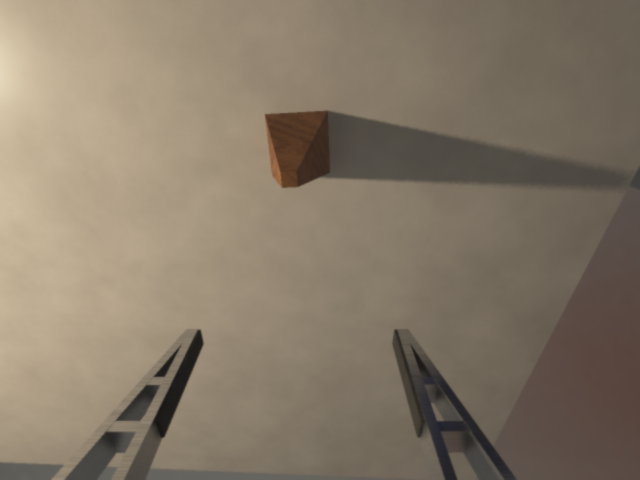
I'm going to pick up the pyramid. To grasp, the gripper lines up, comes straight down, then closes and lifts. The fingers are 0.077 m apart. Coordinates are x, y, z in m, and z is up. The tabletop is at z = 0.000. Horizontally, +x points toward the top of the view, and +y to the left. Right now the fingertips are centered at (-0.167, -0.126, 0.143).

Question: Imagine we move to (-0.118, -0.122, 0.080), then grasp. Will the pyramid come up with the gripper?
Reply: Yes.

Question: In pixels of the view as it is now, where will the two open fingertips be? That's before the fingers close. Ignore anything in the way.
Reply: (216, 174) and (369, 174)

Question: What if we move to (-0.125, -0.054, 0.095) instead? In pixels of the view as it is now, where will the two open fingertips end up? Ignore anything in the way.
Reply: (67, 197) and (229, 197)

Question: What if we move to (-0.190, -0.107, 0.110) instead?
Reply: (193, 324) and (339, 324)

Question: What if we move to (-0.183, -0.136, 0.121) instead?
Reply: (242, 329) and (400, 329)

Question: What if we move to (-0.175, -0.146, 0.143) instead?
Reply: (254, 352) and (438, 352)

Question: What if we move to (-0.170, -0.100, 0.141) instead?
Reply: (142, 339) and (328, 339)

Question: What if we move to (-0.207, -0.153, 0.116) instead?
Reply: (280, 357) and (424, 357)

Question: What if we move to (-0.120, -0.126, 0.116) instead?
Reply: (204, 203) and (391, 204)
